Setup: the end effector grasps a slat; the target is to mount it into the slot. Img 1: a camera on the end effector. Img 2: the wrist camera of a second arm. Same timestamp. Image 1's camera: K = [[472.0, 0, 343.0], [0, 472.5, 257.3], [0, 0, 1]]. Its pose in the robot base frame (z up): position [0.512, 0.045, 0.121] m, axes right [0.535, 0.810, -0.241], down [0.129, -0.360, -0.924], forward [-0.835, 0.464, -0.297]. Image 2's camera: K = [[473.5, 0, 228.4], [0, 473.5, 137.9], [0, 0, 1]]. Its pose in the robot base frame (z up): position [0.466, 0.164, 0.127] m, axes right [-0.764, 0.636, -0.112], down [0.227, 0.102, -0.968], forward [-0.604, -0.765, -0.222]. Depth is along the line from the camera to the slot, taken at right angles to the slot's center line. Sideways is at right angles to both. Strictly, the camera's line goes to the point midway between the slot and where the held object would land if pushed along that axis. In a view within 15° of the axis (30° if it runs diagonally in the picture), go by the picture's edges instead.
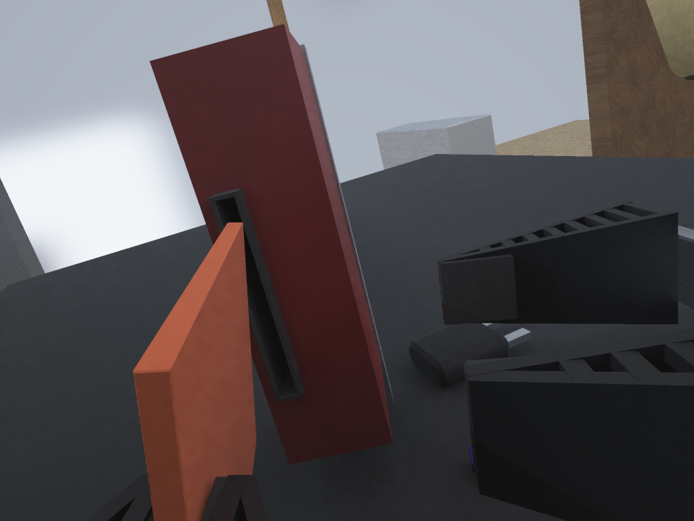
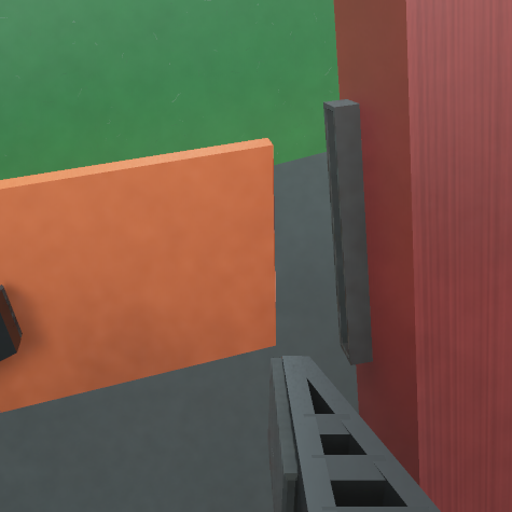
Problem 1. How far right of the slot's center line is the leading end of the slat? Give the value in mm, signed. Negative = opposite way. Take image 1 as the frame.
0
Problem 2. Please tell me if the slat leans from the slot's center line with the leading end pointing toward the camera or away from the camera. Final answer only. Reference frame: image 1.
away
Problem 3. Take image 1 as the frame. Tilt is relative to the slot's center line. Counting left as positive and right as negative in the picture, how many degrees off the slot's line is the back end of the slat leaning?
-5°
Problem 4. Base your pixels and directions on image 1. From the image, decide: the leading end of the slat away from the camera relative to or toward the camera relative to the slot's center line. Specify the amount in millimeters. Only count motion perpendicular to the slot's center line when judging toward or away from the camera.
away, 3 mm
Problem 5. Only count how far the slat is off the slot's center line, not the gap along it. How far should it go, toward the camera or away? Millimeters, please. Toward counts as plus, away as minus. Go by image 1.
+3 mm
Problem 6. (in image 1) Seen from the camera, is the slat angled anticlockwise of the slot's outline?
No
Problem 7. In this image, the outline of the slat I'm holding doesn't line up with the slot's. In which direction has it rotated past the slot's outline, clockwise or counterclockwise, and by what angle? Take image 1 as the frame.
Clockwise, 14°.
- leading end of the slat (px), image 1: (243, 338)
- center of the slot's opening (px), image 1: (258, 304)
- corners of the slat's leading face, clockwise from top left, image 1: (227, 222), (243, 222), (256, 439), (243, 440)
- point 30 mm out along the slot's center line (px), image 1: (239, 350)
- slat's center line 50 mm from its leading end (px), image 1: (215, 457)
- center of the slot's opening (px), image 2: (337, 237)
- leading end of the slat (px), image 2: (272, 252)
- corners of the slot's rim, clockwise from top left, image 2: (325, 108), (332, 112), (348, 357), (341, 343)
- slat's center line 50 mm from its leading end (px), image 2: (83, 291)
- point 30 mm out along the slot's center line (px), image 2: (227, 254)
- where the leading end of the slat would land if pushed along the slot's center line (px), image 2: (335, 242)
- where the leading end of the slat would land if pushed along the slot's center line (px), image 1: (254, 313)
